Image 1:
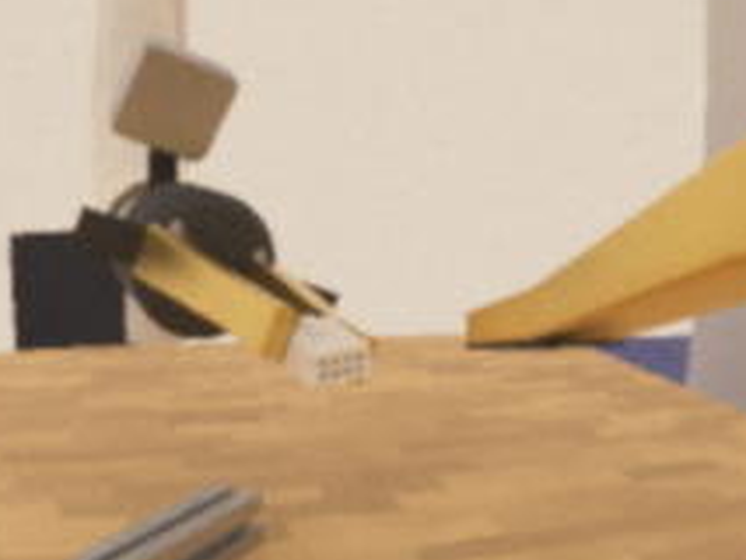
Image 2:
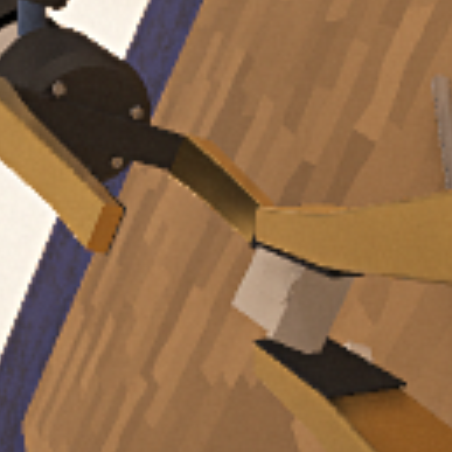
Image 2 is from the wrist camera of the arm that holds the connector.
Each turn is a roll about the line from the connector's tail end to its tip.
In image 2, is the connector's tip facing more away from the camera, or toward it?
away
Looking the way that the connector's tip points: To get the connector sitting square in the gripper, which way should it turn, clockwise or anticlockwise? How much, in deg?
anticlockwise, 26 deg
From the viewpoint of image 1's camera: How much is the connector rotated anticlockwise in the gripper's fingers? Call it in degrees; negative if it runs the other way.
26
